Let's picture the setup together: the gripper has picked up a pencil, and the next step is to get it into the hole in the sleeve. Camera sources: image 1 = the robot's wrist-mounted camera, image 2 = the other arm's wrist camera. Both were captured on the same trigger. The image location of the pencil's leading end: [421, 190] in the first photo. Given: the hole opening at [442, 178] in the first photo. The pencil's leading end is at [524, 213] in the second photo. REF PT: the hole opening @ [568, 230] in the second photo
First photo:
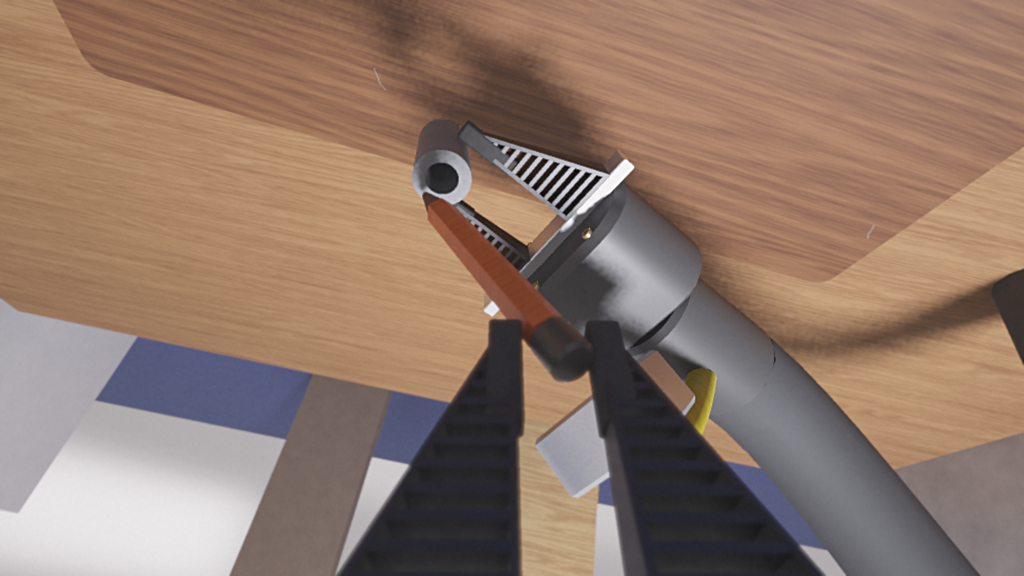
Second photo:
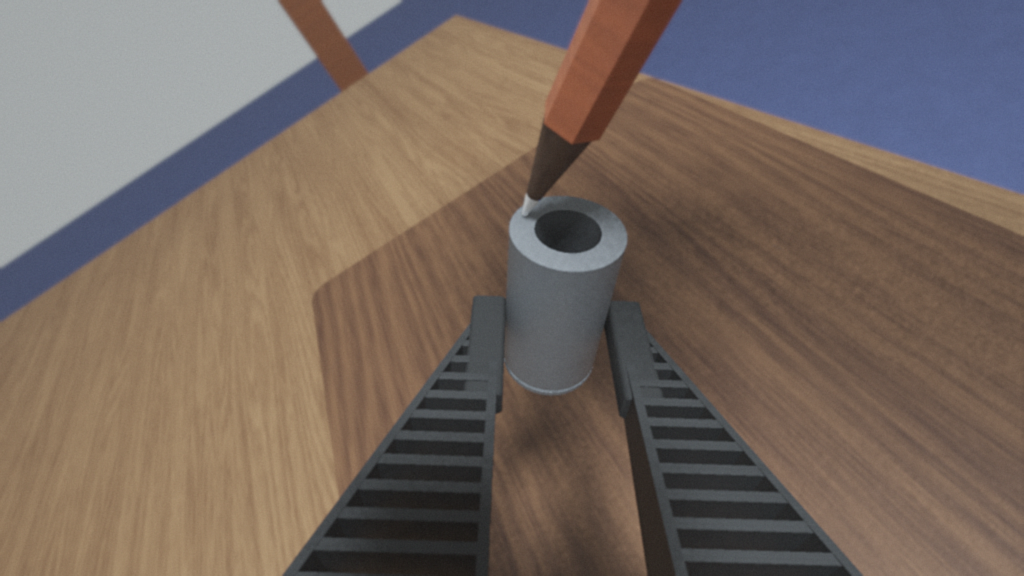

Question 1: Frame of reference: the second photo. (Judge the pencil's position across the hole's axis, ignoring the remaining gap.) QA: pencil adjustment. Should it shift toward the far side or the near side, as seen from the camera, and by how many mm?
Near side, 2.7 mm

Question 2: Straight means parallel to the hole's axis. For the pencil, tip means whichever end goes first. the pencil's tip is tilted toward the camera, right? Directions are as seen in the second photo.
no

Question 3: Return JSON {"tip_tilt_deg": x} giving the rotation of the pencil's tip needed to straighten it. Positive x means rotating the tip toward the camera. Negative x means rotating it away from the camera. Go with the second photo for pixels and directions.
{"tip_tilt_deg": 11}

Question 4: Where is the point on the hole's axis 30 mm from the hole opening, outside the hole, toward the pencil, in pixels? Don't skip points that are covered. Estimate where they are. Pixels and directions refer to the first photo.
[440, 213]

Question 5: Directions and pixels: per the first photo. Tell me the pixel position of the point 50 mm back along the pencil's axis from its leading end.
[465, 240]

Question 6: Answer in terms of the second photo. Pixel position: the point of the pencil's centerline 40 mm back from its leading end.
[619, 27]

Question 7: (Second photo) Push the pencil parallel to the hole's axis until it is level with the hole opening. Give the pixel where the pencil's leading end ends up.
[524, 217]

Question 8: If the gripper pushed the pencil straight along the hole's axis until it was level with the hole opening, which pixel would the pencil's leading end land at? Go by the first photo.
[421, 190]

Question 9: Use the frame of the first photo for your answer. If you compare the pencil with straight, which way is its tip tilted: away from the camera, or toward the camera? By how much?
Away from the camera, 7 degrees

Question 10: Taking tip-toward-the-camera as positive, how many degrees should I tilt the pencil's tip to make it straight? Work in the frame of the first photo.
7 degrees
